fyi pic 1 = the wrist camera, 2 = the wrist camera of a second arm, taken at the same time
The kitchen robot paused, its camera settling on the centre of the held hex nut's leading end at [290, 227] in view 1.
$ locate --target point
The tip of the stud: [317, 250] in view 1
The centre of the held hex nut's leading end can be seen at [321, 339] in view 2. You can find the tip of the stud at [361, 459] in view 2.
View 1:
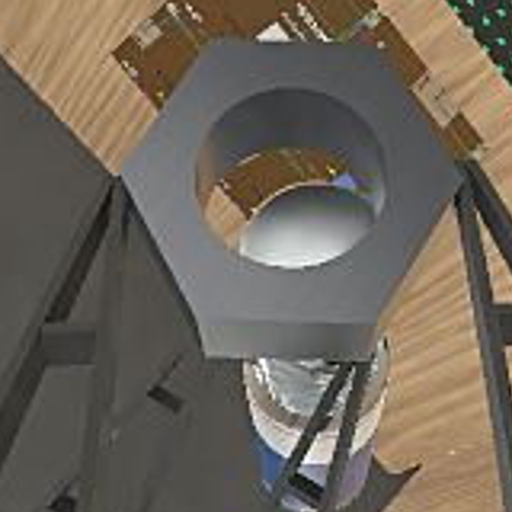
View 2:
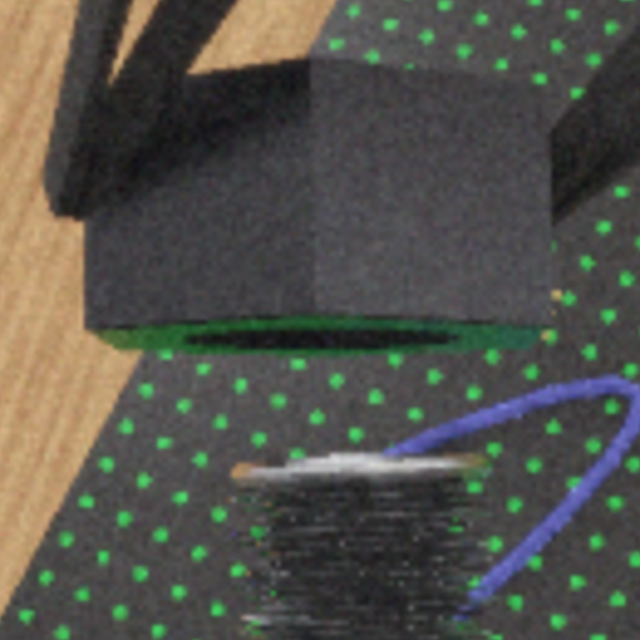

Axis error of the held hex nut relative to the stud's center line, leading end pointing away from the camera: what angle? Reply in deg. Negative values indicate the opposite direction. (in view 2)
1

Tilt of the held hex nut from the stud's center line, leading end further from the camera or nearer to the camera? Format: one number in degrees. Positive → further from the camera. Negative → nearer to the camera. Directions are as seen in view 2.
1

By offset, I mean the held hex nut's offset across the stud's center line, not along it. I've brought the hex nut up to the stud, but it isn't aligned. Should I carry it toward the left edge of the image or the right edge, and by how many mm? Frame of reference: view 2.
The right edge, 3.0 mm

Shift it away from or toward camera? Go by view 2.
Away

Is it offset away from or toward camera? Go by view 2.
Toward
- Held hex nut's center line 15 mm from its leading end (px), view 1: [290, 190]
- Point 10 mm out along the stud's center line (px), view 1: [317, 226]
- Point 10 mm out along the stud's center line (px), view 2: [356, 346]
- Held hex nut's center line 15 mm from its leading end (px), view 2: [318, 169]
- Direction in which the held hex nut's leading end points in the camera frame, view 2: [0.01, 0.99, 0.12]
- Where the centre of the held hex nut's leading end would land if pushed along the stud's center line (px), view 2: [326, 460]
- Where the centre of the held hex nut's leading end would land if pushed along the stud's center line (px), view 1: [291, 253]
